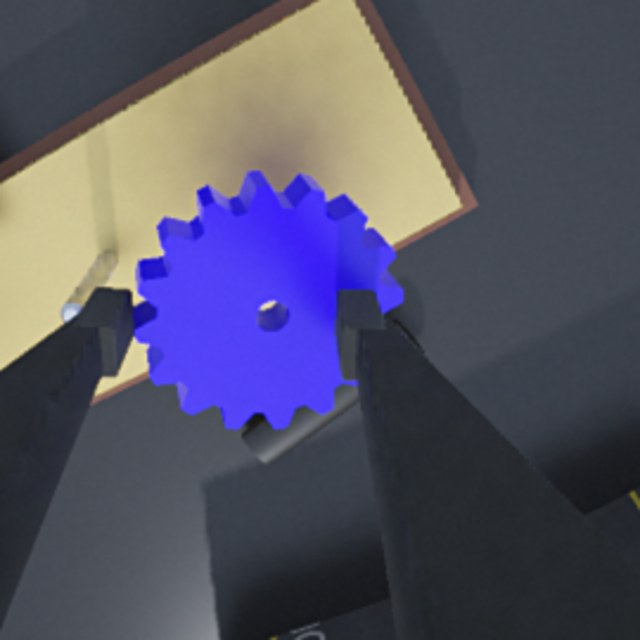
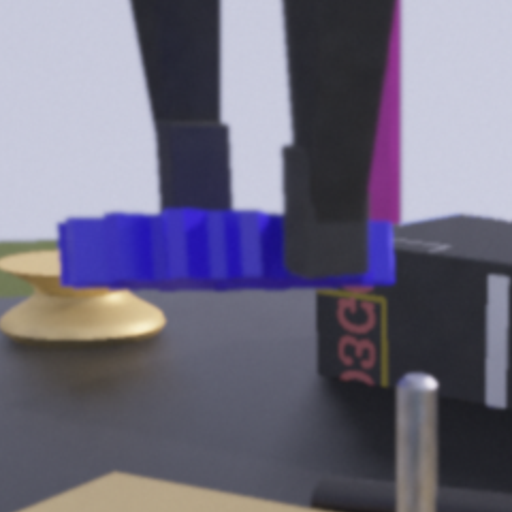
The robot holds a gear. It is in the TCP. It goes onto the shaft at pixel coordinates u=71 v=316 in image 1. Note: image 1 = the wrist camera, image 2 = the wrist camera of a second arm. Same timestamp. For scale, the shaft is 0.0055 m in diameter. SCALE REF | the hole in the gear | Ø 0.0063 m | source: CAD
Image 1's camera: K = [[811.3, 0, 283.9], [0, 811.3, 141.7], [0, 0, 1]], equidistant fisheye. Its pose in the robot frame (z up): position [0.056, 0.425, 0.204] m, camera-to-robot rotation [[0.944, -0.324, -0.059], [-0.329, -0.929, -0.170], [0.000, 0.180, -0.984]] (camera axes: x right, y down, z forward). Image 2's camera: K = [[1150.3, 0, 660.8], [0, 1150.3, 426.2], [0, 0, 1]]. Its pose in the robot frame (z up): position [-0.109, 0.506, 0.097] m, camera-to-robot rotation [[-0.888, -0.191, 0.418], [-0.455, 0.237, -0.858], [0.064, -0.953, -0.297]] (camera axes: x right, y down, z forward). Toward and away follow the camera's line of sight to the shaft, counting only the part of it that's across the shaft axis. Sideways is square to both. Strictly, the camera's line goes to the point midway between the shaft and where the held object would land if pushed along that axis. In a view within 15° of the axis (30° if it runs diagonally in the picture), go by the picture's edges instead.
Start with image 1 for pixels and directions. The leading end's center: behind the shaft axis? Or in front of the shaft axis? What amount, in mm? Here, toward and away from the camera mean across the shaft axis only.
in front, 22.6 mm
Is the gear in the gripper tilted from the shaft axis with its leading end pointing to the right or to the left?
left
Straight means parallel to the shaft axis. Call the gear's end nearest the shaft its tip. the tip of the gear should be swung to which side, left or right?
right
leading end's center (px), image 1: (262, 294)
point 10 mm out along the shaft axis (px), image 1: (59, 336)
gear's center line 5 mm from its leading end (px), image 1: (267, 306)
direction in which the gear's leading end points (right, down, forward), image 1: [-0.22, -0.26, 0.94]
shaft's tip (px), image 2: (417, 377)
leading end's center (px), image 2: (236, 285)
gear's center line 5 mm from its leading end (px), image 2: (234, 253)
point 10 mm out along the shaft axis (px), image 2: (417, 308)
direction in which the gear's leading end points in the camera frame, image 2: [0.03, 1.00, 0.08]
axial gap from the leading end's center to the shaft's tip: 7.0 mm
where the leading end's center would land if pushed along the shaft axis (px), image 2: (237, 328)
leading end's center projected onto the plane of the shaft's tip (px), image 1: (263, 282)
